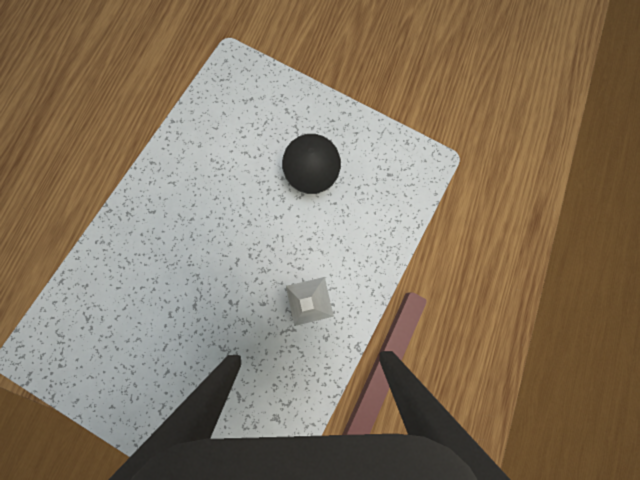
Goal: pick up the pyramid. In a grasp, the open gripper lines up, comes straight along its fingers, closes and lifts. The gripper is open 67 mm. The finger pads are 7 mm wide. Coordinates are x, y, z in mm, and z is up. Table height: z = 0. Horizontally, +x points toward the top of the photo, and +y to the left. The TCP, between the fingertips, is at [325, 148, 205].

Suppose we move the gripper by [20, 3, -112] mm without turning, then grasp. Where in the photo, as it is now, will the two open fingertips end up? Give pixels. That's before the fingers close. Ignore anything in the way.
[270, 307] and [348, 306]

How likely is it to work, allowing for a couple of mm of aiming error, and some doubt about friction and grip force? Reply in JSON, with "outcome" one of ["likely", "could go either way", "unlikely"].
{"outcome": "likely"}
